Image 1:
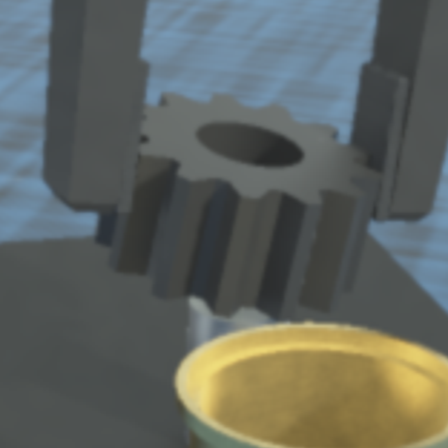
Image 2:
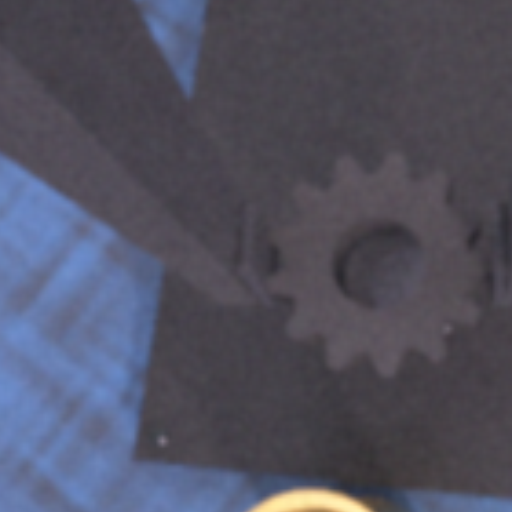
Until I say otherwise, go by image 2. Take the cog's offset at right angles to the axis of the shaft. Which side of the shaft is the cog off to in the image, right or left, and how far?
Left, 2.6 mm

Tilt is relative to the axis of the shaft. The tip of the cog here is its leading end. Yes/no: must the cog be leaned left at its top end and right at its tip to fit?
yes

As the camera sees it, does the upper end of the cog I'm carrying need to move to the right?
No

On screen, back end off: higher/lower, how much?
Lower, 6°

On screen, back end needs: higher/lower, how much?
Higher, 6°

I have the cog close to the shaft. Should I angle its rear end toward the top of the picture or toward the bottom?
Top
